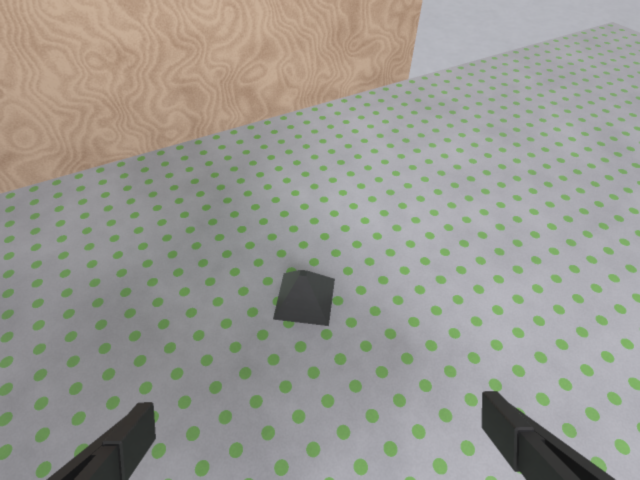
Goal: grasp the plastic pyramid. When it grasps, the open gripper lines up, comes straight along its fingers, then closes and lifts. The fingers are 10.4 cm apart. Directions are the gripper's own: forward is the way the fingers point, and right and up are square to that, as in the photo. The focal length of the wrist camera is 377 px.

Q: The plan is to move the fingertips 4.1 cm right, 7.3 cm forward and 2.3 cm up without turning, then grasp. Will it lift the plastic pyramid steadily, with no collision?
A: No
